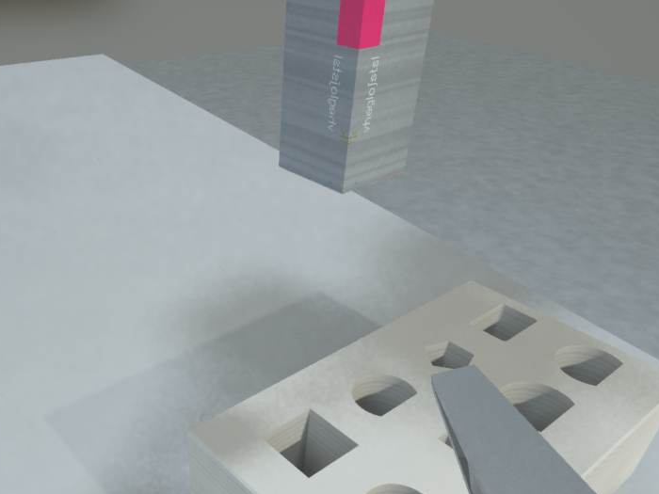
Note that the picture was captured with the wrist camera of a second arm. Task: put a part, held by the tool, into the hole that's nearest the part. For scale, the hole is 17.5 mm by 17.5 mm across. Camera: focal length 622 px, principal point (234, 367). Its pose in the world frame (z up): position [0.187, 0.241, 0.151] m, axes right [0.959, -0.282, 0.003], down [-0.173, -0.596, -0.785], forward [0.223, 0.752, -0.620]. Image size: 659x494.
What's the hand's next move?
It's lined up and straight, so guide it straight in.
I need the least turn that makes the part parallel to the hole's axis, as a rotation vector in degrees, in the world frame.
[0, 0, 0]
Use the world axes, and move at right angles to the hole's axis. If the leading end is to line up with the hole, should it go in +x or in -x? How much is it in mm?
-x, 0.3 mm
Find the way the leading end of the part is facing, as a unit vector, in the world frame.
[0.00, 0.00, -1.00]
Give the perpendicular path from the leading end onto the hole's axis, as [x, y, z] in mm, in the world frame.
[-0.3, 0.1, 0.0]
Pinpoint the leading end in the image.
(340, 170)
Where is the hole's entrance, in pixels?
(309, 441)
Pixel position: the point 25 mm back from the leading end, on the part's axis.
(357, 15)
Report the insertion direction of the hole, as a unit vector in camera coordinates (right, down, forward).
[0.00, 0.78, 0.62]
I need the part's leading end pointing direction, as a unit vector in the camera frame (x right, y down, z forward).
[0.00, 0.78, 0.62]
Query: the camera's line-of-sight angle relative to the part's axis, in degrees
69.6 degrees
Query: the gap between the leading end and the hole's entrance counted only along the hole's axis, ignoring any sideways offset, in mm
69.5 mm
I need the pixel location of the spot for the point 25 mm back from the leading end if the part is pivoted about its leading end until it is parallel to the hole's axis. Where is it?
(357, 15)
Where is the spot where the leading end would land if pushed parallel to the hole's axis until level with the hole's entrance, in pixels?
(310, 441)
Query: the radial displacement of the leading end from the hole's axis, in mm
0.3 mm
